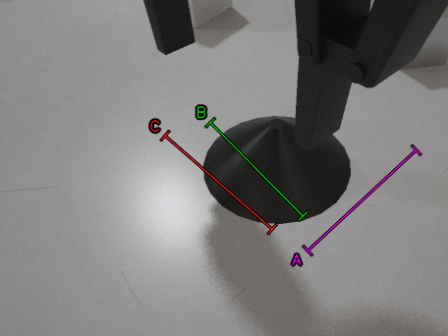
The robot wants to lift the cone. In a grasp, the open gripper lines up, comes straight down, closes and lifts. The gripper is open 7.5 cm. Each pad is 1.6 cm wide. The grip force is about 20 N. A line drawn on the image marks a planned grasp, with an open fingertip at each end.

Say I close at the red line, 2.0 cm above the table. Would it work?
No.
